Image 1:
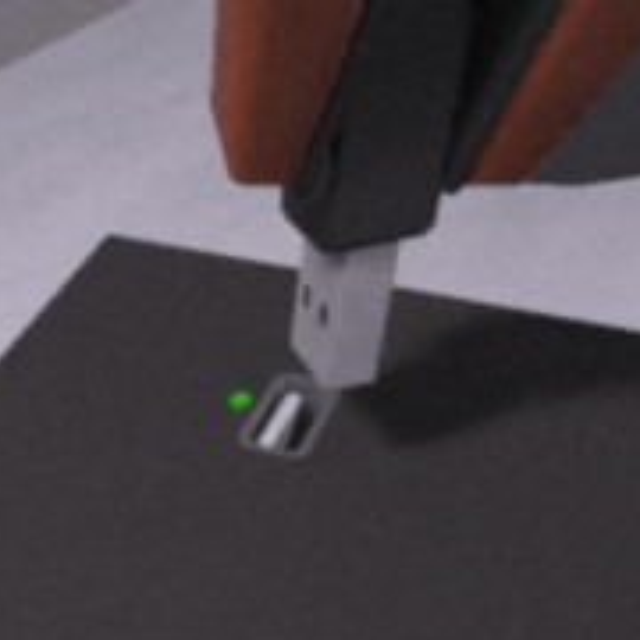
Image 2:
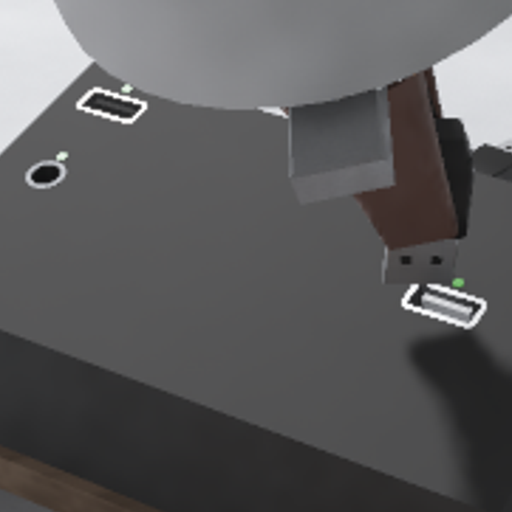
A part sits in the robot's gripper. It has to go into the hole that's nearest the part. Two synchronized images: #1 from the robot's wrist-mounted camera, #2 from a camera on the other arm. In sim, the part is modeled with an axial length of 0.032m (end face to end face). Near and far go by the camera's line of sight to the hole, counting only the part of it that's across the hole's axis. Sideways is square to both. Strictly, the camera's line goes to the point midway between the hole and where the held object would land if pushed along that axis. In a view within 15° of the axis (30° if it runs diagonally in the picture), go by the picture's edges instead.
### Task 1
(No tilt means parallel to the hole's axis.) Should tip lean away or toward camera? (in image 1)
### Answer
away
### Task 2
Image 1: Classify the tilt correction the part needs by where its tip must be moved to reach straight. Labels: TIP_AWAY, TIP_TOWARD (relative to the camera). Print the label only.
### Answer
TIP_AWAY
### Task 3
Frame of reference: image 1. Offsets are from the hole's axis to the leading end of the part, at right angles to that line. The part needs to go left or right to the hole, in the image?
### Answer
Left
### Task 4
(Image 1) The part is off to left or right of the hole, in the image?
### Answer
Right
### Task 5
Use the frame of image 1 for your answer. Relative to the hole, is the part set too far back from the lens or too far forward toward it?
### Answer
Too far forward toward the lens, 3.5 mm.
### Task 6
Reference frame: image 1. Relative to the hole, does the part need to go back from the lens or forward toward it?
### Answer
Back from the lens, 3.5 mm.
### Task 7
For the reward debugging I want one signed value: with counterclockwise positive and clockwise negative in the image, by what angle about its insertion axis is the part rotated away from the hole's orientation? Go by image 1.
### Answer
31°
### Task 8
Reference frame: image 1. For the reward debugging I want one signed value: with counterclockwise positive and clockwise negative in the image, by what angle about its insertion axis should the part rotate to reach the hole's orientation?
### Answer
-31°
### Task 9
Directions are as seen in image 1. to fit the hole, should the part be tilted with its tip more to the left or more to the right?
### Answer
left
